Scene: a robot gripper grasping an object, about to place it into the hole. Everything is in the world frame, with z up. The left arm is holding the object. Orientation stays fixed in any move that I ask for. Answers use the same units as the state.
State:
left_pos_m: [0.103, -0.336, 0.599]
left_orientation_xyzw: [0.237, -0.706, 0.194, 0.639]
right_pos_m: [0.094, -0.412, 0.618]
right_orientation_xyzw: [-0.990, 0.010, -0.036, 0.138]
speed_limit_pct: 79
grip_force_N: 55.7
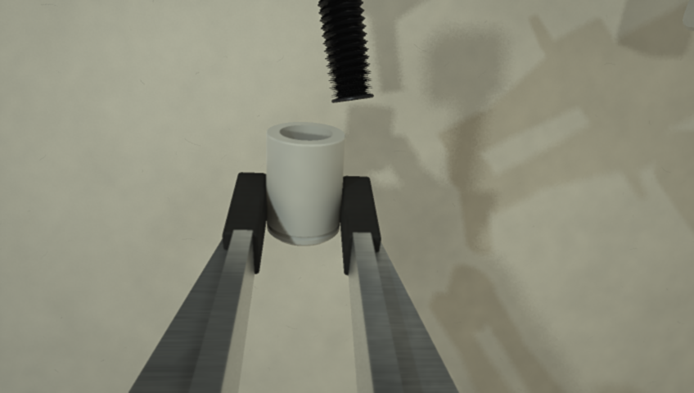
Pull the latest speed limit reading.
79%
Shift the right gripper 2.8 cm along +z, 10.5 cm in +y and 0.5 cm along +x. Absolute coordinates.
[0.099, -0.307, 0.646]
